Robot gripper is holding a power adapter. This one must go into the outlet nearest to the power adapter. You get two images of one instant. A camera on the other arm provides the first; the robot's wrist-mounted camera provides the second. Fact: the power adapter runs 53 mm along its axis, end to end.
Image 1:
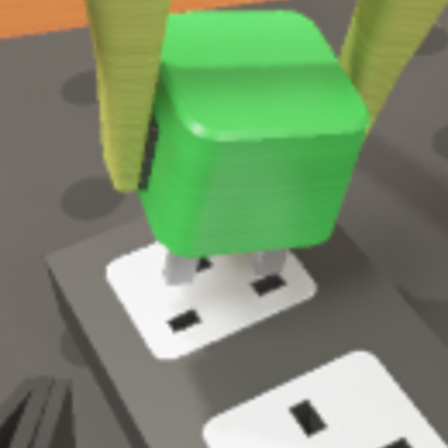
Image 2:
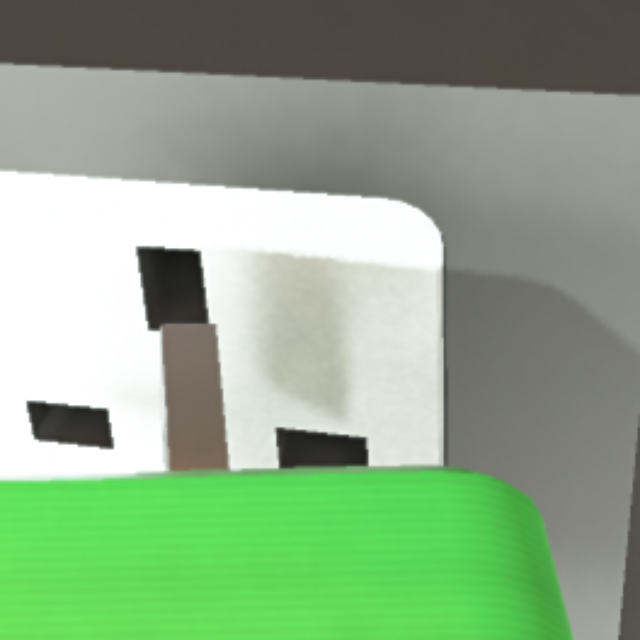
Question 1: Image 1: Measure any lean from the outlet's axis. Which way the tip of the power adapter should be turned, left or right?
It should be turned to the right.
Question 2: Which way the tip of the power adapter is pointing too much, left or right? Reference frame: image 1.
It points too much to the left.
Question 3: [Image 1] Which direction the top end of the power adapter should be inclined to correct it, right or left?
It should be inclined to the left.
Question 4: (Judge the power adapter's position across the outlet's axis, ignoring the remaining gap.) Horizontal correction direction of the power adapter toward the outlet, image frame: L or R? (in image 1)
L
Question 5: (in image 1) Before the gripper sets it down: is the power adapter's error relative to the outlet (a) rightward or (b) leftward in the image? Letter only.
a
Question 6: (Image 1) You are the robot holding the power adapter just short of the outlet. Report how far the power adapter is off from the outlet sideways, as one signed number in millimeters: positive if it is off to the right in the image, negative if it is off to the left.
+1 mm
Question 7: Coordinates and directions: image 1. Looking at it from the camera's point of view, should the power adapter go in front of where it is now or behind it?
front
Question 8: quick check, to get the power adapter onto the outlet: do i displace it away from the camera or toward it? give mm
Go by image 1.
toward the camera, 3 mm
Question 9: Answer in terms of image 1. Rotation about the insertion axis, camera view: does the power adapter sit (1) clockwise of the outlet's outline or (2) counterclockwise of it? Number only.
1
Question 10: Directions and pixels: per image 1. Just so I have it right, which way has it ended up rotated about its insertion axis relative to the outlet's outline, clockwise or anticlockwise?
Clockwise
